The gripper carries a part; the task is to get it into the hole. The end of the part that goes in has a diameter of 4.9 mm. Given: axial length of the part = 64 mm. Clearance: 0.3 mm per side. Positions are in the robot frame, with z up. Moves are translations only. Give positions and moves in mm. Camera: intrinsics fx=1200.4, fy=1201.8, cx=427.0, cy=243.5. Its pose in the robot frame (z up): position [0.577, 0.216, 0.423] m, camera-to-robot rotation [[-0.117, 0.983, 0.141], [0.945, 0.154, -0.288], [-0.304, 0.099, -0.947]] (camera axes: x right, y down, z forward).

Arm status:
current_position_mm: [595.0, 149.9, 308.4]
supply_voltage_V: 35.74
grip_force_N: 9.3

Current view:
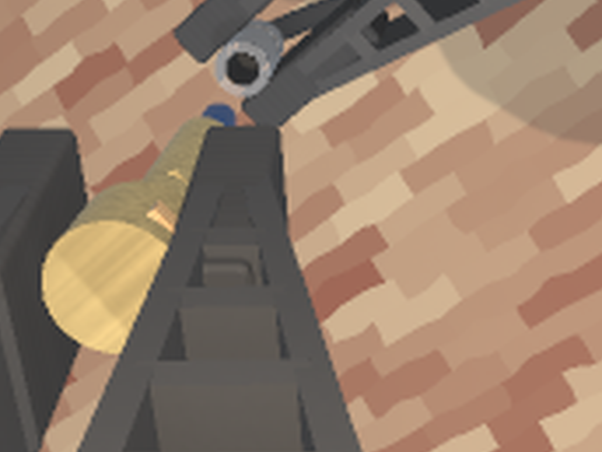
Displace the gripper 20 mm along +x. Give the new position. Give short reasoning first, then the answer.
Now at [595.0, 149.9, 308.4]
Move by [20.0, 0.0, 0.0]
x: 595.0 + 20.0 = 615.0
y: 149.9 + 0.0 = 149.9
z: 308.4 + 0.0 = 308.4
Answer: [615.0, 149.9, 308.4]
